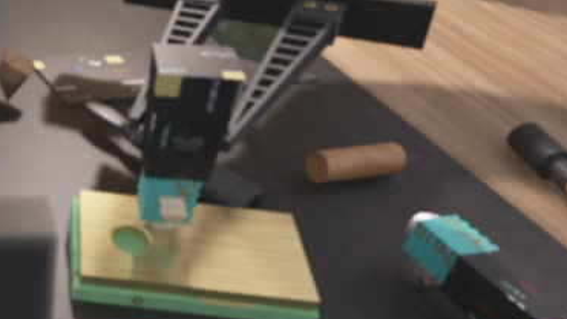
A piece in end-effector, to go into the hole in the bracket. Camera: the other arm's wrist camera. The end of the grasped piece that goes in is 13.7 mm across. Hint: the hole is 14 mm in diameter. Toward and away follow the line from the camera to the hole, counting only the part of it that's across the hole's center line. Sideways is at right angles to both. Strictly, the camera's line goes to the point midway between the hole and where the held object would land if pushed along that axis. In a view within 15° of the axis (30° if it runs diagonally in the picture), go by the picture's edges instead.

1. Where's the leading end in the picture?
[160, 221]
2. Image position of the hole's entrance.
[131, 238]
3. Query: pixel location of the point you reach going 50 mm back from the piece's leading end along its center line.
[185, 109]
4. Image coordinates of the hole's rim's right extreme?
[149, 244]
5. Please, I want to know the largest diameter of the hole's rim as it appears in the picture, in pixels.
39 px
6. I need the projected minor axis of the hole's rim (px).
28 px
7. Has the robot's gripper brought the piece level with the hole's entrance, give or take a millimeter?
Yes
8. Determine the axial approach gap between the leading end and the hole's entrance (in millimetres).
0.6 mm
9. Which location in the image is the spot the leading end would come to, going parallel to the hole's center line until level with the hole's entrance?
[160, 222]
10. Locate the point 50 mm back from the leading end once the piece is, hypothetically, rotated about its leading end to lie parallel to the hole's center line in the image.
[197, 117]
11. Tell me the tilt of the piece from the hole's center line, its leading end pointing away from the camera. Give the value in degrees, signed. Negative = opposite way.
-2.6
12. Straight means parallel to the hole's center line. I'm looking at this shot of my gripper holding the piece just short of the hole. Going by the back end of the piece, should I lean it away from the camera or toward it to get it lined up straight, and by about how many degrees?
Toward the camera, 2.6°
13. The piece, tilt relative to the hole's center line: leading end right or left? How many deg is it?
Right, 4.7 degrees
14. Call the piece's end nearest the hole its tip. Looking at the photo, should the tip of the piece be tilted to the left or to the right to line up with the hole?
To the left.
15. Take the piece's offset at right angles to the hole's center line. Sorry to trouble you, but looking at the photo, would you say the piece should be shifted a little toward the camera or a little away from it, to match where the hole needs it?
toward
